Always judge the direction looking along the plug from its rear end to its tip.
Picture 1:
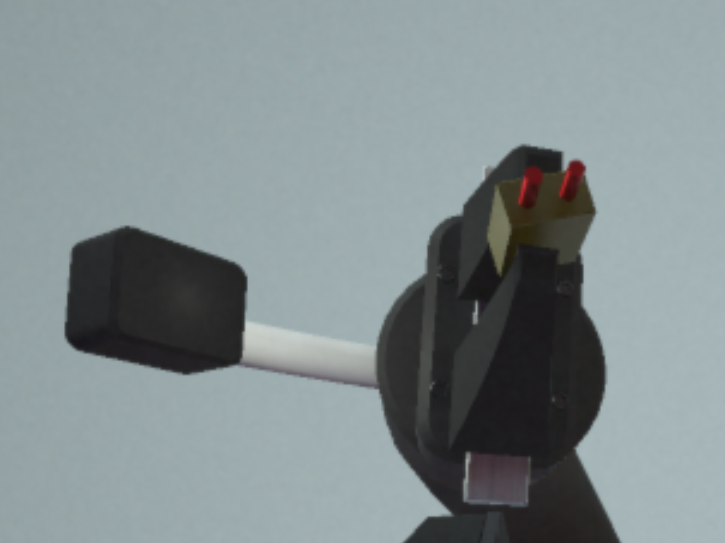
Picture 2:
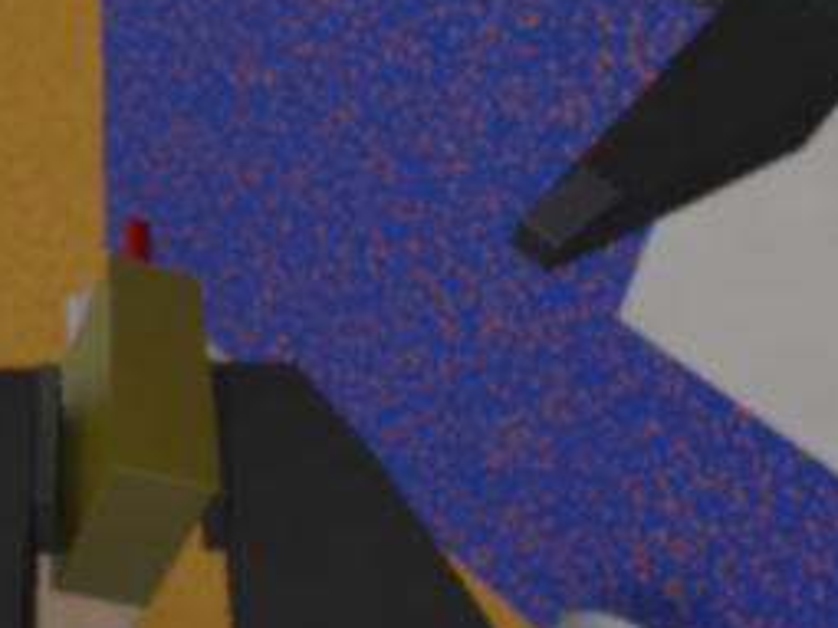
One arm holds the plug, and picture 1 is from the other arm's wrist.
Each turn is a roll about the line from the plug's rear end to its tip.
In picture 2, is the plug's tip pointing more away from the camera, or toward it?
Away
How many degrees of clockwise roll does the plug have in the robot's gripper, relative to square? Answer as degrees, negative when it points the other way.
20
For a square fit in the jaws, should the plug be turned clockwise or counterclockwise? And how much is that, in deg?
20° counterclockwise
